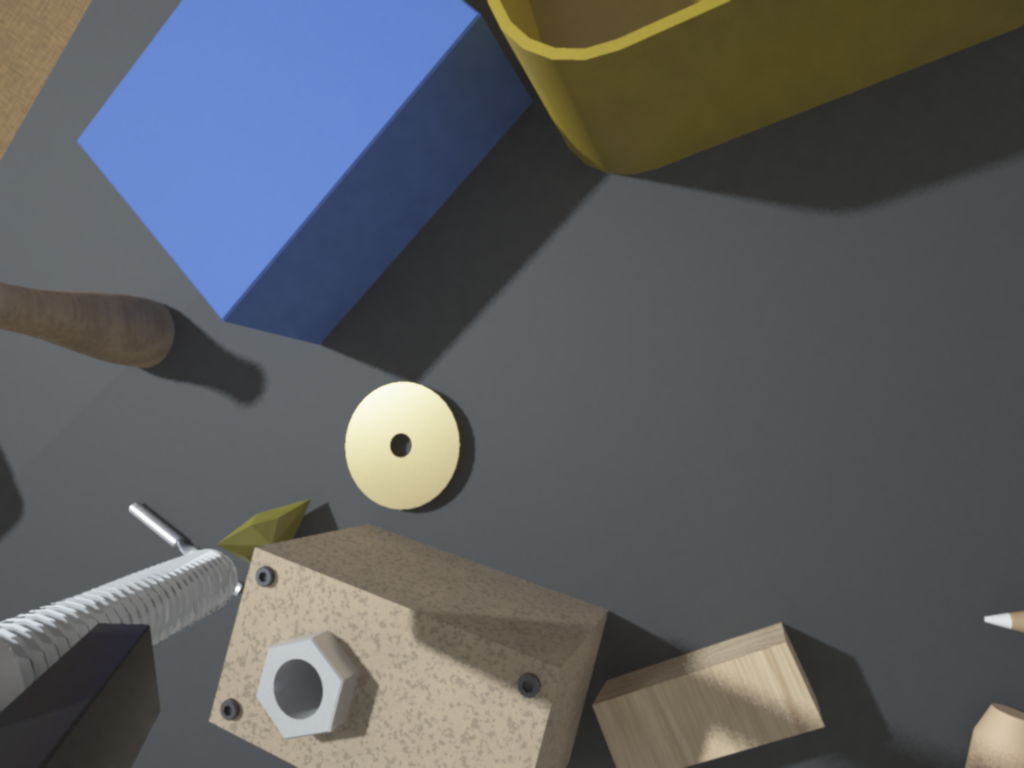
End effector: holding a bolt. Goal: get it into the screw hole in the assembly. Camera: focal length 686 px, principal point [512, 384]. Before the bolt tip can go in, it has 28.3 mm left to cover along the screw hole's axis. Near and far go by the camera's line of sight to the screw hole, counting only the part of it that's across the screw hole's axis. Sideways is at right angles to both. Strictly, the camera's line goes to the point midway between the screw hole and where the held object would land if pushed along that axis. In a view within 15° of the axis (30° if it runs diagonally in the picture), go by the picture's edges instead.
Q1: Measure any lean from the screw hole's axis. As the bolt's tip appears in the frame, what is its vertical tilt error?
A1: Tip tilted up

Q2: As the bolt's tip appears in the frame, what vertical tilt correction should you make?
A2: Tip tilted down

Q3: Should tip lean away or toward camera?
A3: toward

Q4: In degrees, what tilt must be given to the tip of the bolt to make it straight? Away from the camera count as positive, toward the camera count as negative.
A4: -16.6°

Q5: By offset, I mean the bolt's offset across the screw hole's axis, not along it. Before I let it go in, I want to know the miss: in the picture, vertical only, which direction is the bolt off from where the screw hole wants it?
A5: Up

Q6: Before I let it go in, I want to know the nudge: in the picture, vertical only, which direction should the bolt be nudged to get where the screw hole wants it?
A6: Down

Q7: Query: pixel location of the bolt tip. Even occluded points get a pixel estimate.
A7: [208, 579]

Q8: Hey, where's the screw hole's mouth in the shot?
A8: [297, 689]

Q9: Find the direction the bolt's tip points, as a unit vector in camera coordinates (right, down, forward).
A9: [0.00, 0.08, 1.00]

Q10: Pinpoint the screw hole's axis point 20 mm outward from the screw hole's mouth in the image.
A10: [236, 722]

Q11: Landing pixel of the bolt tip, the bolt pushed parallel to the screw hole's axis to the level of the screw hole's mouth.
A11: [298, 557]

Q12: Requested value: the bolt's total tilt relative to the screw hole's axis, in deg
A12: 18.3°
